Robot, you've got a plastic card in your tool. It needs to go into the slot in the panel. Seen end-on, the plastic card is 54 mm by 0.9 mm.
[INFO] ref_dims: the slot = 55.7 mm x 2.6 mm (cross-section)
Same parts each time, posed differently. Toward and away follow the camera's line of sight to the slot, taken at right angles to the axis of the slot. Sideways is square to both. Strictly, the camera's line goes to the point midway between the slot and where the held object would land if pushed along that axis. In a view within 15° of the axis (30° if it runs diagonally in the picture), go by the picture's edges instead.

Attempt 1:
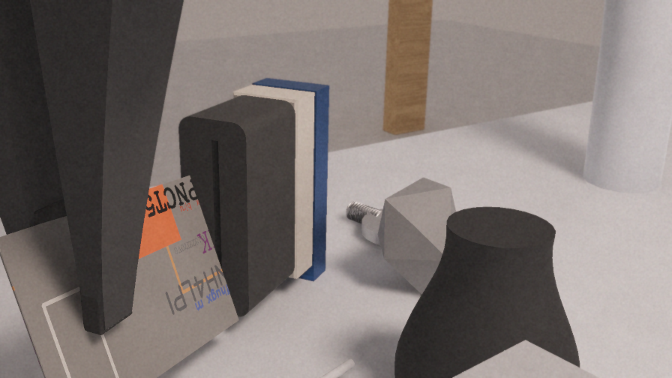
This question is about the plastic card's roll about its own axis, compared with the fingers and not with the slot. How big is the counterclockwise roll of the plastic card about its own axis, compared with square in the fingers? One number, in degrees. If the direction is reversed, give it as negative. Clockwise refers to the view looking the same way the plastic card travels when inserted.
24
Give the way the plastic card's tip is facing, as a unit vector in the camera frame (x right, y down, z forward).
[0.39, -0.20, 0.90]

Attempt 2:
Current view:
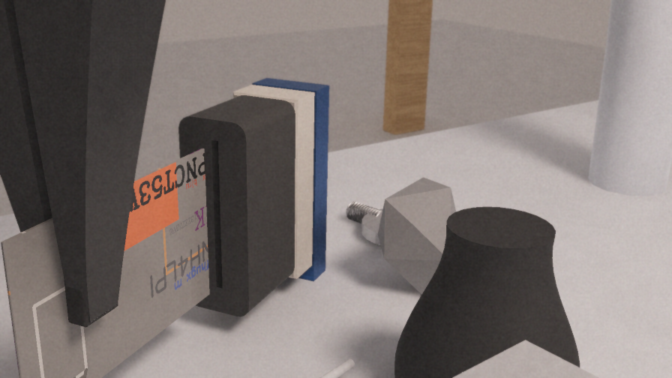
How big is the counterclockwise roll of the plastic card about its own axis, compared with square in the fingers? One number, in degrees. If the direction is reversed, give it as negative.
0
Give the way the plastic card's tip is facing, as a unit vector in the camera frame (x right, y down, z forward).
[0.40, -0.30, 0.86]

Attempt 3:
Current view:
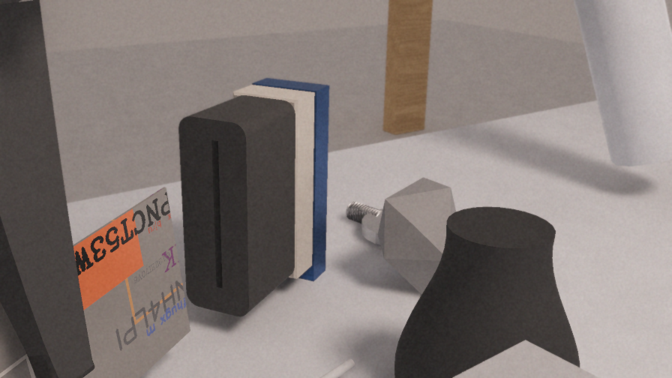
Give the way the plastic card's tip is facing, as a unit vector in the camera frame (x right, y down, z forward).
[0.44, -0.40, 0.81]

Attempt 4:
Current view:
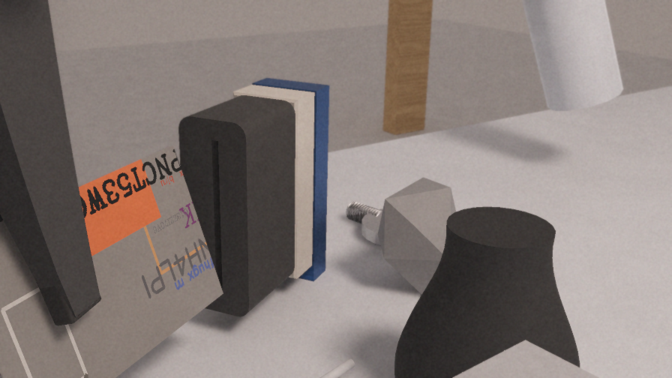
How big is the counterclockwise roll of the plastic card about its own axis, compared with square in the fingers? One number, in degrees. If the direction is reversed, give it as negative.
0
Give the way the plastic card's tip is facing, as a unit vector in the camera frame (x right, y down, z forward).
[0.44, -0.33, 0.84]

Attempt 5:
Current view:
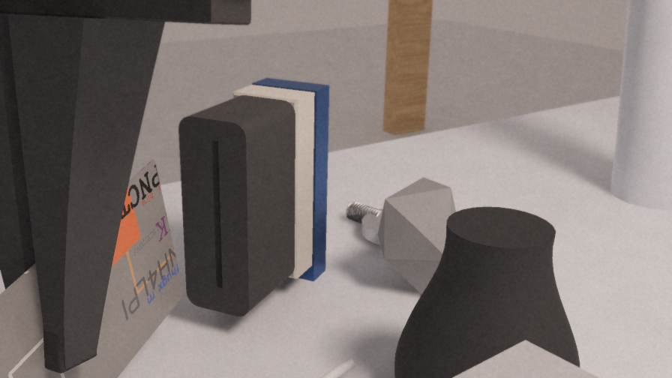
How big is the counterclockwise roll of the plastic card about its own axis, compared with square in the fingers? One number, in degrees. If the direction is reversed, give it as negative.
-1
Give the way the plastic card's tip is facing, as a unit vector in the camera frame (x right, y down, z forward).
[0.32, -0.48, 0.81]

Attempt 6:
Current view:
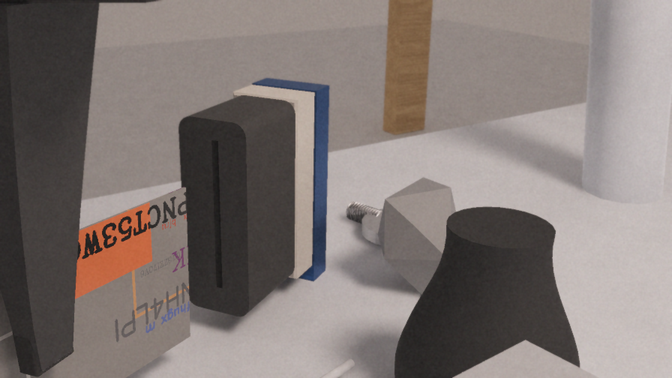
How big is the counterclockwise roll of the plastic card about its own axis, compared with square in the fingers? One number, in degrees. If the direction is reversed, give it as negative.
-5
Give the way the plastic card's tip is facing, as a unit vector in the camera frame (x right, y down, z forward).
[0.52, -0.28, 0.81]

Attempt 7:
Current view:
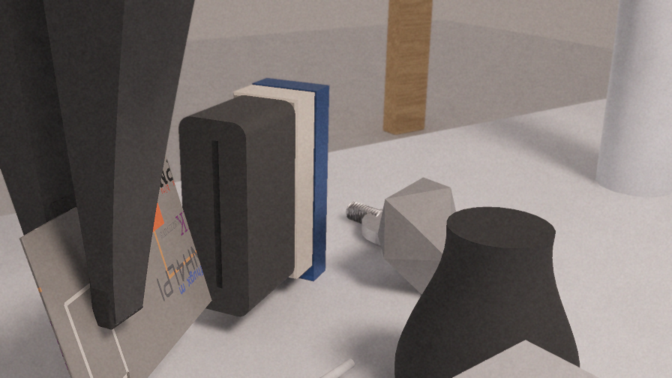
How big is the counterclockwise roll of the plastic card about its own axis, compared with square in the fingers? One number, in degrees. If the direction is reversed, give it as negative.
18
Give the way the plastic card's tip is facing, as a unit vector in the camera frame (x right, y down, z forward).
[0.18, -0.27, 0.95]

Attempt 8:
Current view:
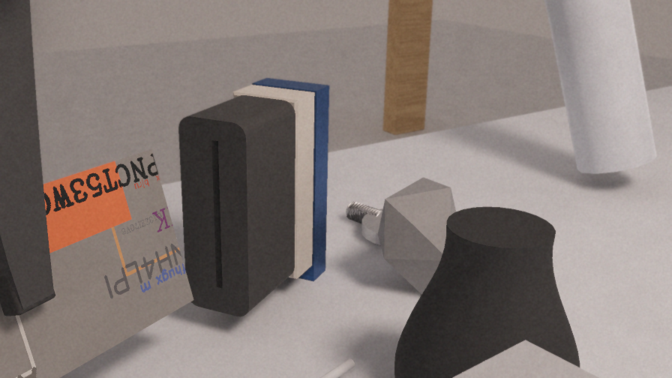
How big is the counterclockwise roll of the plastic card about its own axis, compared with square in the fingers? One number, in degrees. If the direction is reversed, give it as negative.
0
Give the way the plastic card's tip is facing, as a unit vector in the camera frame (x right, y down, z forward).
[0.53, -0.28, 0.80]
